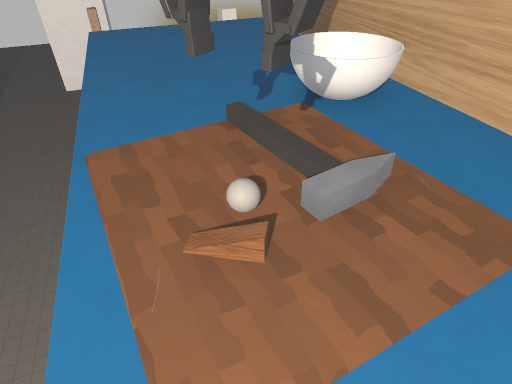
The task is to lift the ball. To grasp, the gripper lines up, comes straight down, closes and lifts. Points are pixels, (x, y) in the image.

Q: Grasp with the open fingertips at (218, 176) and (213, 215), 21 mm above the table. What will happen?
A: A finger catches its edge, and pushes it aside.
